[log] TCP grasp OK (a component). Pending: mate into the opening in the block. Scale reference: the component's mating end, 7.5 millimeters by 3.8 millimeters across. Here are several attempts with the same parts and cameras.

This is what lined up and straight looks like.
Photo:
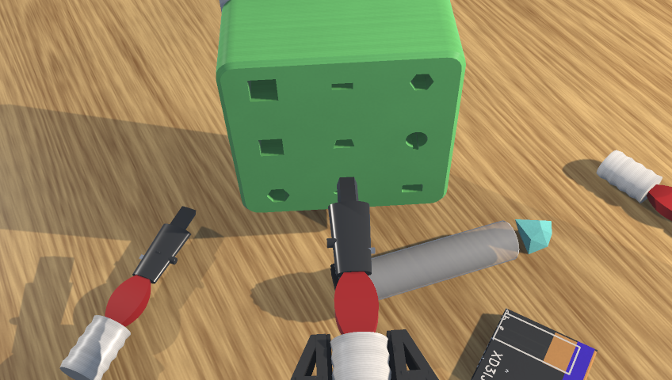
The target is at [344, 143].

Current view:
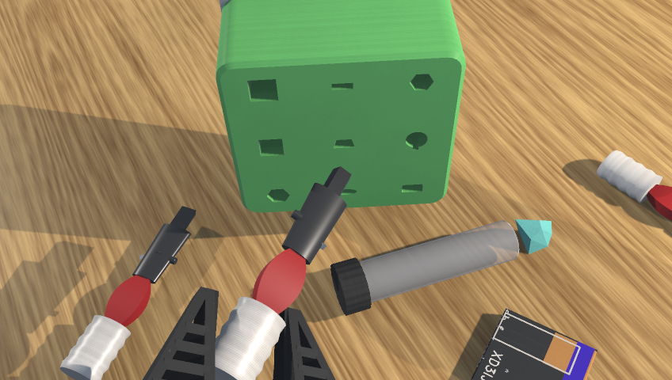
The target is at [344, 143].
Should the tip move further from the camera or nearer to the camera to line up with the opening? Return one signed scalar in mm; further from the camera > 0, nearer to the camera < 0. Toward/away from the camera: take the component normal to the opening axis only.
-3
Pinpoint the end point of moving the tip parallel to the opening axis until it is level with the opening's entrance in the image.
[342, 149]
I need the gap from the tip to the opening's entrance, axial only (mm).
11 mm

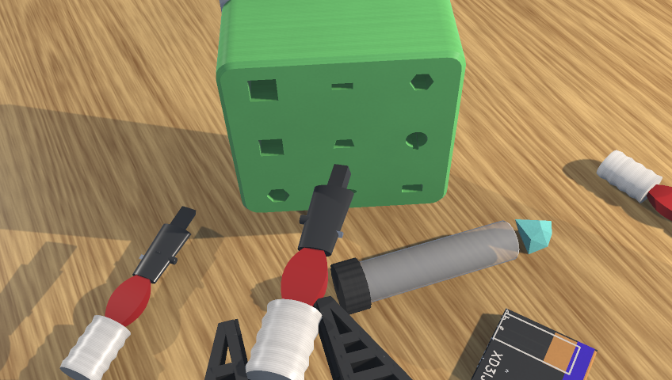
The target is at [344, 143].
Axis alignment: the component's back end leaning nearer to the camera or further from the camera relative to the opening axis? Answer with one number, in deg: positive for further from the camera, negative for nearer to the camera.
-5
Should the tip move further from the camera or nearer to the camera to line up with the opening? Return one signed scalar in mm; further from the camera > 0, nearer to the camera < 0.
-1
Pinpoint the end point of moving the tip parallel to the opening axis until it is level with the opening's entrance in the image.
[339, 145]
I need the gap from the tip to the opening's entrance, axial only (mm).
12 mm

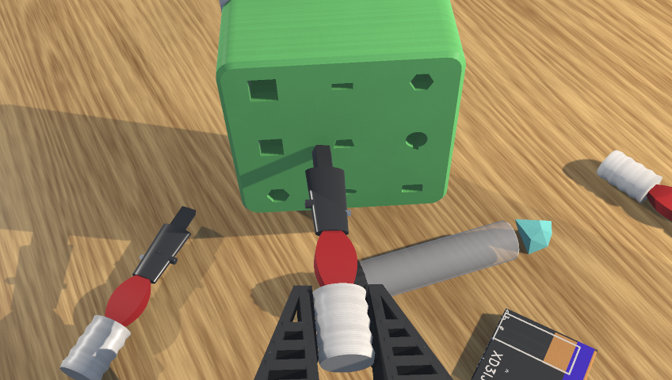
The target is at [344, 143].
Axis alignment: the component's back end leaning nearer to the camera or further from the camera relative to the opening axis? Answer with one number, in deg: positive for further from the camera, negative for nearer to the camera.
0
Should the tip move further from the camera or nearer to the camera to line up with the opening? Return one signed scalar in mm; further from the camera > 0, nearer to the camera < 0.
-1
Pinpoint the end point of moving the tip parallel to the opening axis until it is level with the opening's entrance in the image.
[322, 147]
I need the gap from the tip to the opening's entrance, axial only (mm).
0 mm

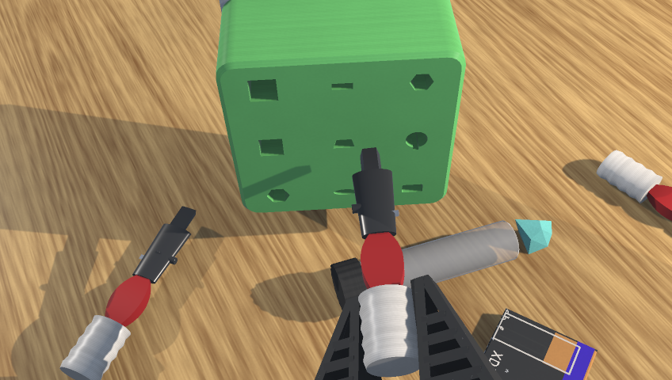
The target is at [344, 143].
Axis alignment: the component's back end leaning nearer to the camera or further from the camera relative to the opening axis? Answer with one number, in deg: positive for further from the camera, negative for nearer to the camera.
-2
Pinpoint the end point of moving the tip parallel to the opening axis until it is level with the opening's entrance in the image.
[368, 142]
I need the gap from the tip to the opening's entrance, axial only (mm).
5 mm

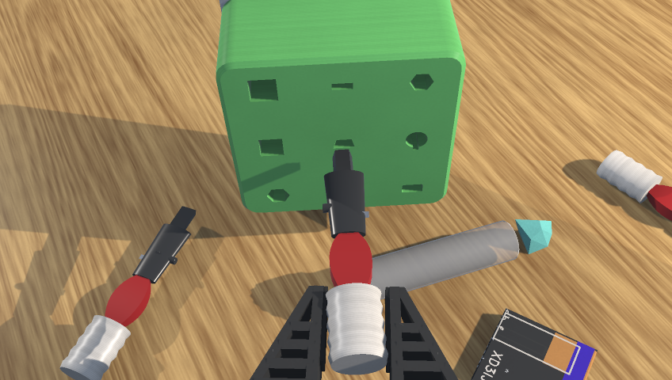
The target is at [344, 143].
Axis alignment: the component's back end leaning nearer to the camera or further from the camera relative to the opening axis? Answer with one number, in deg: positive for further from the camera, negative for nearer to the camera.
-3
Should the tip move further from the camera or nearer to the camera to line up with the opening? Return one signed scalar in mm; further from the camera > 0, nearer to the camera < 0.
-1
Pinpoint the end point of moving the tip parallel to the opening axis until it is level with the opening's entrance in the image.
[341, 146]
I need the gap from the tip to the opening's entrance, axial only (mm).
4 mm

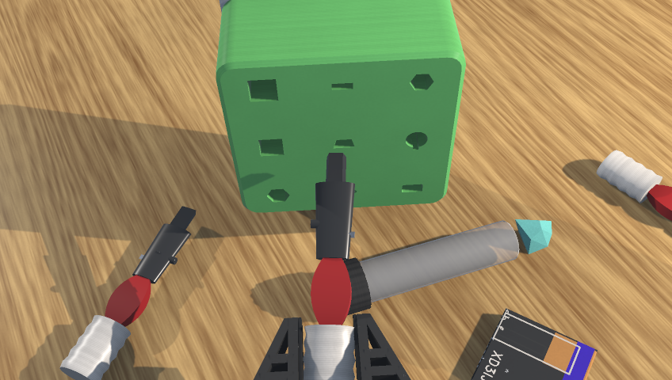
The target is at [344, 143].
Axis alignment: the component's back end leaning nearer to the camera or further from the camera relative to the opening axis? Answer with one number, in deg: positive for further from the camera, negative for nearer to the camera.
19
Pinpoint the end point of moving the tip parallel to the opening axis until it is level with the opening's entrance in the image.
[335, 144]
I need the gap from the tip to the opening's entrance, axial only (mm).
5 mm

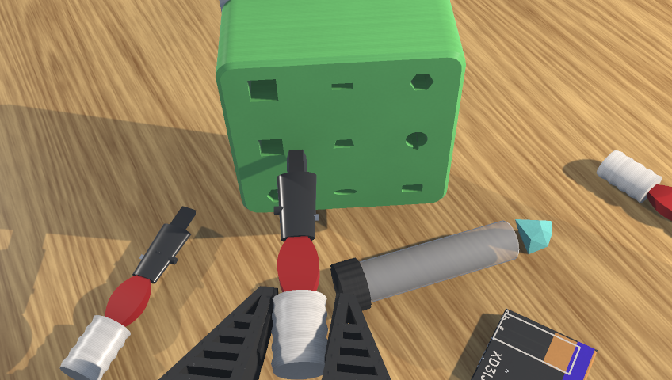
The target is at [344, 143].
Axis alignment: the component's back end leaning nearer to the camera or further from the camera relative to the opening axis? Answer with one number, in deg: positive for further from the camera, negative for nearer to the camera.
0
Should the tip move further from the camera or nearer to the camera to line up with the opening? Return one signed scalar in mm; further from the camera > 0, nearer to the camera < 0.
-3
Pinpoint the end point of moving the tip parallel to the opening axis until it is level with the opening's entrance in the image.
[296, 150]
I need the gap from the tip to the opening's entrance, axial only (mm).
1 mm
